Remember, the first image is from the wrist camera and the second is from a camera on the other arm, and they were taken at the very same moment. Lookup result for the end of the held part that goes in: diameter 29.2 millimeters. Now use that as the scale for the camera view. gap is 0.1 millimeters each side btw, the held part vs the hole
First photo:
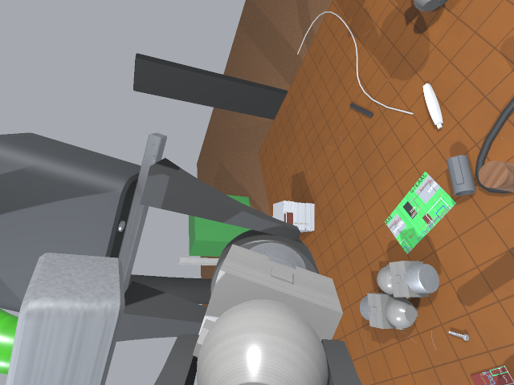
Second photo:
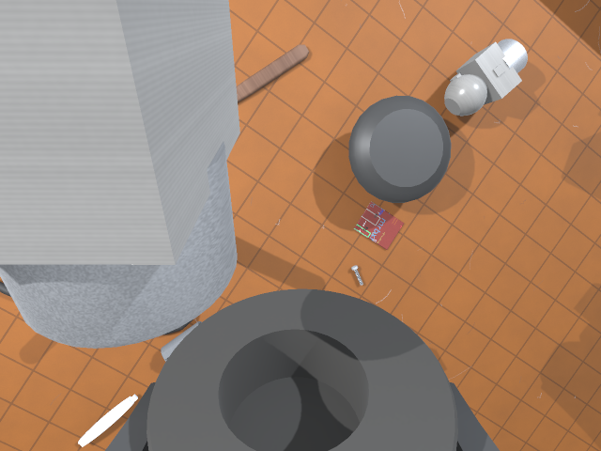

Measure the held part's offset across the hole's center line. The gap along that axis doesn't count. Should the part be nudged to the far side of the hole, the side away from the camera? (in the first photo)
Yes

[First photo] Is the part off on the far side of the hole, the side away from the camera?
No

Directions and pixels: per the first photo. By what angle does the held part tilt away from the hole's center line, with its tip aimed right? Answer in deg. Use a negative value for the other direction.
4

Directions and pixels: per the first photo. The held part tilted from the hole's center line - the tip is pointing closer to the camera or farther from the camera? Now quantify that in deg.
farther, 1°

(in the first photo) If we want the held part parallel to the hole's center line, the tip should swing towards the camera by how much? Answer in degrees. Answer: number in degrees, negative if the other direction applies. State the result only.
1
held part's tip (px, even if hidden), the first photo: (271, 275)
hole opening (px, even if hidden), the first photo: (264, 290)
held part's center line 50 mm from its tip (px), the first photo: (262, 362)
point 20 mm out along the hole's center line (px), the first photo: (264, 312)
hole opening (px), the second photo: (293, 382)
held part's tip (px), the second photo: (140, 274)
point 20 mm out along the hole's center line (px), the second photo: (292, 302)
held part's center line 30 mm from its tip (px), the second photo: (76, 55)
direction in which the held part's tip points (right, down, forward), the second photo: [0.00, 0.86, 0.52]
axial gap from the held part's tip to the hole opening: 28.9 mm
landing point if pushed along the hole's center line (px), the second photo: (171, 401)
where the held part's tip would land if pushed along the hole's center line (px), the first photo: (271, 248)
